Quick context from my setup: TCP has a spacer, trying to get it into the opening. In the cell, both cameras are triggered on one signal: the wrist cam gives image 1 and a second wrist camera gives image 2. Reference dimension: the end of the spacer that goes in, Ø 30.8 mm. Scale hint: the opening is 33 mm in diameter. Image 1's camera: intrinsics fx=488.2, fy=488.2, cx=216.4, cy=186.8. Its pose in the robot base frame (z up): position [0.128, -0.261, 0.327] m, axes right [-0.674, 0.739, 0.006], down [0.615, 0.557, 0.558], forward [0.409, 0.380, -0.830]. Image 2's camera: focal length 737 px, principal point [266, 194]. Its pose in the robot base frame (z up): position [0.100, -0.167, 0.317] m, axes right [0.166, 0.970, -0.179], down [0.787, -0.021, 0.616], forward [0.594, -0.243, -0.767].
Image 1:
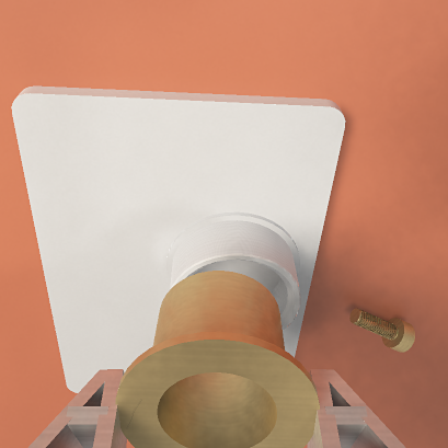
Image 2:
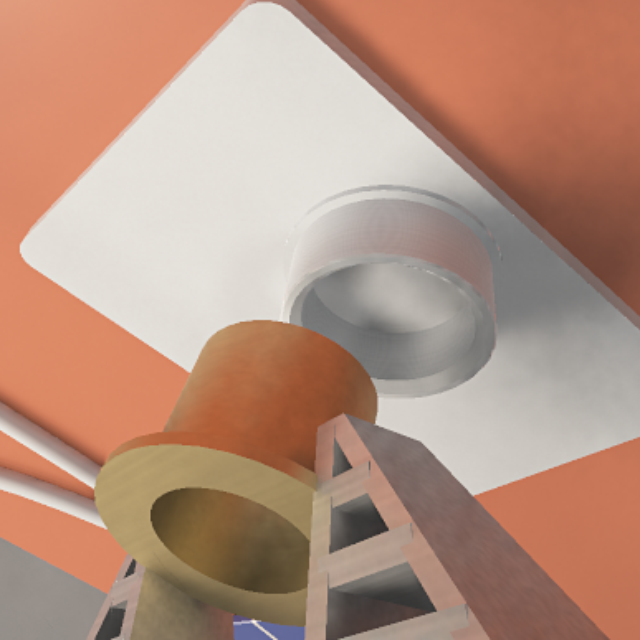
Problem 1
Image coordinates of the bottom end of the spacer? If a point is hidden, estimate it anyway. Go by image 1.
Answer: [219, 319]
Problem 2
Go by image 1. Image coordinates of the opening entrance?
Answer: [234, 304]
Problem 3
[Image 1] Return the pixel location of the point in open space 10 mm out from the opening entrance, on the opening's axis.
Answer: [236, 330]
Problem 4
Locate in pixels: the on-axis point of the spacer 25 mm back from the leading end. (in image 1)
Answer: [217, 403]
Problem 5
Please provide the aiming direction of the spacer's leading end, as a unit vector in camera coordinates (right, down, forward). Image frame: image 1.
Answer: [0.02, -0.46, 0.89]
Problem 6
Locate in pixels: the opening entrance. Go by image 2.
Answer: [385, 333]
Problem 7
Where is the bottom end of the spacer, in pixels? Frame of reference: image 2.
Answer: [286, 387]
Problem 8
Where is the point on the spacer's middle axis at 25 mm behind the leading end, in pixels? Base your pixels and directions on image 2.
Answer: [239, 524]
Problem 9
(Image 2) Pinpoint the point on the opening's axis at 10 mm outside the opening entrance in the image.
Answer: [382, 376]
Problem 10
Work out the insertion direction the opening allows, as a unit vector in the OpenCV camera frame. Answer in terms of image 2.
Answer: [0.18, -0.62, 0.77]
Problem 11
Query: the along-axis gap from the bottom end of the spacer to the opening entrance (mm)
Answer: 20 mm
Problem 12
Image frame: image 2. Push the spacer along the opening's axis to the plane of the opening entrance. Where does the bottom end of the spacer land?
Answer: [303, 300]
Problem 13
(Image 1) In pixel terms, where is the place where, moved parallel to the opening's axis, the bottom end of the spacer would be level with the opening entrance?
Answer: [218, 264]
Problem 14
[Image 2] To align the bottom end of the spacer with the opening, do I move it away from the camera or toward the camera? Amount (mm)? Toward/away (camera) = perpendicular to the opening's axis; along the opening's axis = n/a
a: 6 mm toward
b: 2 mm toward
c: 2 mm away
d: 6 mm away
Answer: d
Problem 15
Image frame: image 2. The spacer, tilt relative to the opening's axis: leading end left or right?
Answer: right
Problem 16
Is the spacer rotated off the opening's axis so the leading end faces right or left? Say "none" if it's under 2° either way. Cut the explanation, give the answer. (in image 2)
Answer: right
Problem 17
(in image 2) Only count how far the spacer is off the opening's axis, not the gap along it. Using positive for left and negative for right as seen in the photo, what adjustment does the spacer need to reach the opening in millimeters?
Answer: -16 mm
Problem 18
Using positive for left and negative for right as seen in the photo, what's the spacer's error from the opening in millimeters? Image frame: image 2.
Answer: +16 mm
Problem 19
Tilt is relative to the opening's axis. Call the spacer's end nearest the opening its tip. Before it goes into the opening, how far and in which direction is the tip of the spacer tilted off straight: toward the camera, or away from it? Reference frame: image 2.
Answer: 3° away from the camera
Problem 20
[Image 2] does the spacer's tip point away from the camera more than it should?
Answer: yes
